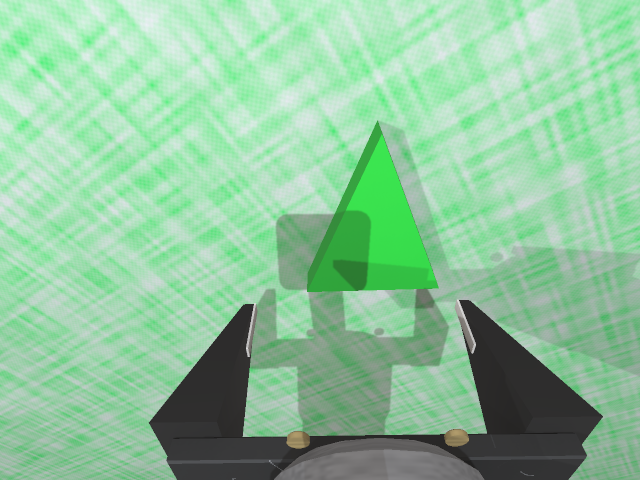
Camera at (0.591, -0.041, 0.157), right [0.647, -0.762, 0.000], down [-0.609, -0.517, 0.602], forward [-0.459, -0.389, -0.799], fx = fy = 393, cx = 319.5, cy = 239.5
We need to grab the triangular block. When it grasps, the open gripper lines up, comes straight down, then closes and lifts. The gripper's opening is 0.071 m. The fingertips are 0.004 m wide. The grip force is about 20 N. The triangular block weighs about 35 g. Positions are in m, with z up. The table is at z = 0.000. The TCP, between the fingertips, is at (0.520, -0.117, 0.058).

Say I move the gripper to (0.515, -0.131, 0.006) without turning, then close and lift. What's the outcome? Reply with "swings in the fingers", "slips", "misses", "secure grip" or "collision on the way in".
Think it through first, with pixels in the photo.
Open fingertips: (287, 245) and (434, 242)
Their height above the table: 0.006 m
Way in: clear.
The fingers overlap it by 0.008 m from their tips.
Width at the pads: 0.050 m
Once gripped, the pads press on it about 20° from head-on.
Weight: about 35 g
Center of mass: (373, 238), 0.004 m horizontally from the middle of where it's gripped
The pads can hold that.
Answer: secure grip
